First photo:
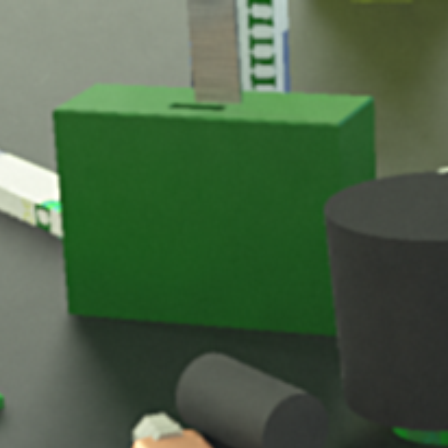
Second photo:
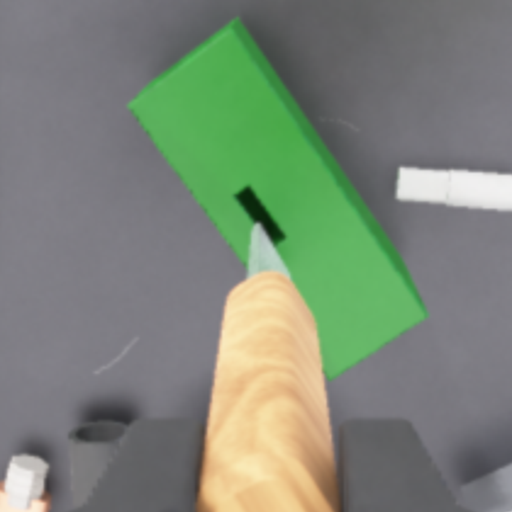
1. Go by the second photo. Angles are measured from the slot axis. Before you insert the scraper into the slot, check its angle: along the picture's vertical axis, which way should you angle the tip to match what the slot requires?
Up
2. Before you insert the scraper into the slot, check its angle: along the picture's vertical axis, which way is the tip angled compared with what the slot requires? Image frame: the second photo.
Down
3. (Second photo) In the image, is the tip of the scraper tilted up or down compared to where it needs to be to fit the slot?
down
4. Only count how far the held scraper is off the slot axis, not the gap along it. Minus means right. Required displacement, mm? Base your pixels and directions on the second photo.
2 mm
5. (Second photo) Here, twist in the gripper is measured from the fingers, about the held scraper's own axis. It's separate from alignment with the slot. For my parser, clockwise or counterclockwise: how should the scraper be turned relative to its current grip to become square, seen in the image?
clockwise
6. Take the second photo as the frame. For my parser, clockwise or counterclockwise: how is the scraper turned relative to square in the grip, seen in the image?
counterclockwise
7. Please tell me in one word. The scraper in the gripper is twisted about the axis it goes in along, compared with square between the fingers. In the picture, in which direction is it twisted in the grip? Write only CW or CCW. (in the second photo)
CCW
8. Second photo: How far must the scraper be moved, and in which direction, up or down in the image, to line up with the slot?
6 mm up
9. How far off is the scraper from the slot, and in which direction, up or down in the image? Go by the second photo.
6 mm down
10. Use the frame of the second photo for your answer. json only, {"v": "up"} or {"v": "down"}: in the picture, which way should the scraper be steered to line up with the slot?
{"v": "up"}
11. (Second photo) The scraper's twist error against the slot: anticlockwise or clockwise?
The twist error is clockwise.
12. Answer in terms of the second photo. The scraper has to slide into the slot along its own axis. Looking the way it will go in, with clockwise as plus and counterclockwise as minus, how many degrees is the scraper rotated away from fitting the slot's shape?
+4°
